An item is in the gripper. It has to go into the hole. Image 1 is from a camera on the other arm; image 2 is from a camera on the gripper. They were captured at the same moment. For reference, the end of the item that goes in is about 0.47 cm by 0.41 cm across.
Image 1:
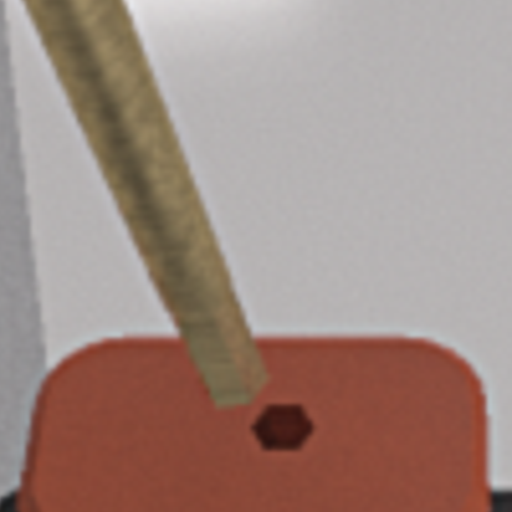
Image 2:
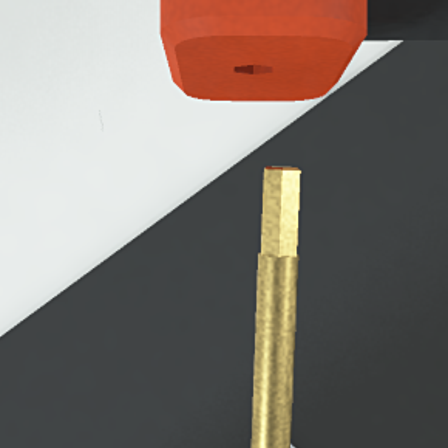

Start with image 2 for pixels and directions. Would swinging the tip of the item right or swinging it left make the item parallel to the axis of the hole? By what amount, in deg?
left, 2°
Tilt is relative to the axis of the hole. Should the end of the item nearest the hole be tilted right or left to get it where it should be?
left
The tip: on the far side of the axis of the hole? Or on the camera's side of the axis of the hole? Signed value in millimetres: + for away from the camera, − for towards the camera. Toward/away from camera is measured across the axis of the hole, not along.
2.4
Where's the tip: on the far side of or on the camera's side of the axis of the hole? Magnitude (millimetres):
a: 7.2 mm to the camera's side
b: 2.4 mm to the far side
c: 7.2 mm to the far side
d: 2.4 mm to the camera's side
b
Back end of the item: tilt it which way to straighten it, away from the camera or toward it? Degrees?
Toward the camera, 8°
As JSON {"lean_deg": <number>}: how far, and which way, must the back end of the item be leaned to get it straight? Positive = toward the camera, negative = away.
{"lean_deg": 8}
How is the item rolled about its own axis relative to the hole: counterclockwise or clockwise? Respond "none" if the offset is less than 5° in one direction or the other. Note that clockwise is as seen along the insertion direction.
none
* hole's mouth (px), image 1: (282, 427)
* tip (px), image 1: (236, 384)
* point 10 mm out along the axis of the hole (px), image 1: (271, 349)
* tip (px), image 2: (281, 167)
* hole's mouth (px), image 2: (253, 69)
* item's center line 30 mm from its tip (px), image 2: (271, 421)
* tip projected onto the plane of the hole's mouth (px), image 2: (282, 74)
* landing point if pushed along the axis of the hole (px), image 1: (251, 464)
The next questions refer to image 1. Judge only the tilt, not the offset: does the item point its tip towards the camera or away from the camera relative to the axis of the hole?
towards
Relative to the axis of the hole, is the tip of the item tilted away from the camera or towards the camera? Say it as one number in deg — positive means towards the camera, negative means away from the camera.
3
